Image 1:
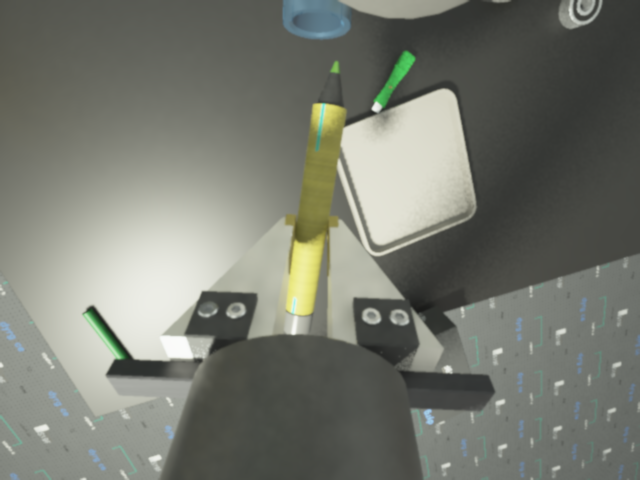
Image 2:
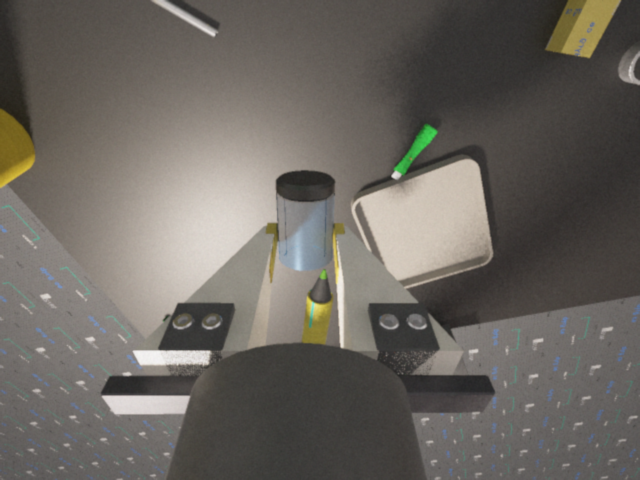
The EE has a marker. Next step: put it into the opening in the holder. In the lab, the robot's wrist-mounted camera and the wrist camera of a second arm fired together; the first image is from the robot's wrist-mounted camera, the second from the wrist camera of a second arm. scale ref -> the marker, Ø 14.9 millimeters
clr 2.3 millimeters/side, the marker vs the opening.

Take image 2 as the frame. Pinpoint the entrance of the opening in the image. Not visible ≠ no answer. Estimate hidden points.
(305, 256)
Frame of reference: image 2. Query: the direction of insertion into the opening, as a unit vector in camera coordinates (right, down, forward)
[0.01, -0.88, -0.47]
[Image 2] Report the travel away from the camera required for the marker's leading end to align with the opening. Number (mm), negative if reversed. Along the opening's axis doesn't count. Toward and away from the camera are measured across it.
-4.7
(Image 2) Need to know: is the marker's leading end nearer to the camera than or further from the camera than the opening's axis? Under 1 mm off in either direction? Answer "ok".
further
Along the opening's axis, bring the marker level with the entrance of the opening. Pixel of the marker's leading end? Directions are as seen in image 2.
(325, 251)
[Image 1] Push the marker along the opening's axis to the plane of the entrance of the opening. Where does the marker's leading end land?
(338, 33)
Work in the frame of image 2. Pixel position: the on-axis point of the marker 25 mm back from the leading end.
(319, 304)
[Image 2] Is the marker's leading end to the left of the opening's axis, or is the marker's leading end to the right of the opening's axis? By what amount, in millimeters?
right, 9.9 mm
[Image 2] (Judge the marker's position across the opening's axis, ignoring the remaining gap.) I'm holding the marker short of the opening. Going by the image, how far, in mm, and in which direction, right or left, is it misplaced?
9.9 mm, right
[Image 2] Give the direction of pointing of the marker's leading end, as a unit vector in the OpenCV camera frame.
[0.11, -0.85, -0.52]
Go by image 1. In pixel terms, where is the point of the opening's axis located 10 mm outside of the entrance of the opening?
(315, 53)
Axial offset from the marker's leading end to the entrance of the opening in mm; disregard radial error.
10.9 mm
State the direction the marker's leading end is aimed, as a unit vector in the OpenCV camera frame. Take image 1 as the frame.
[0.15, -0.96, -0.25]
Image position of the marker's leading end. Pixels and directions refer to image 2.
(324, 269)
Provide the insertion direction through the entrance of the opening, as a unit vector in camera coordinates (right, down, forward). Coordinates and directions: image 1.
[0.04, -0.98, -0.20]
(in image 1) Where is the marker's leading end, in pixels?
(336, 61)
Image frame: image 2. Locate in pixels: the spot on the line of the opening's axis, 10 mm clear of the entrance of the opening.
(305, 272)
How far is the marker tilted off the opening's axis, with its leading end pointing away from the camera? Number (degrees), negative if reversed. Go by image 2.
-4
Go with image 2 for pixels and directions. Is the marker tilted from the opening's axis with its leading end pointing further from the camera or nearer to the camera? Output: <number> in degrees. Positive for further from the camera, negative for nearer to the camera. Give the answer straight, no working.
-4
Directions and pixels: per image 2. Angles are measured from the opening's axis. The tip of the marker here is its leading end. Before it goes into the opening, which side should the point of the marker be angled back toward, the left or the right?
It should be angled back toward the left.
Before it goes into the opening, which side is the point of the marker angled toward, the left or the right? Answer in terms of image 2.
It's angled toward the right.
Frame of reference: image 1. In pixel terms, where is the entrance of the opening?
(316, 25)
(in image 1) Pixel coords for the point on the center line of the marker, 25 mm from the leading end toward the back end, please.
(327, 123)
